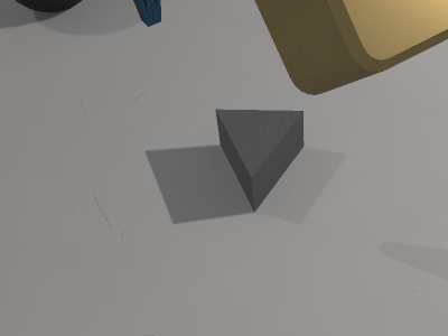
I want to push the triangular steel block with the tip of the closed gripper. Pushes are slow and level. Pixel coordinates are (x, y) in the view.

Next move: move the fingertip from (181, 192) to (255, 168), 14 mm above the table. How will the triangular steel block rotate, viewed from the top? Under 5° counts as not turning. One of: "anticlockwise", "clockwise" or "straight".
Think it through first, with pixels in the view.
In the view, it goes mostly right.
The center of mass is at (258, 149).
The push's line passes below the center of mass.
Pushing right, below the center of mass, turns it counterclockwise.
Answer: anticlockwise
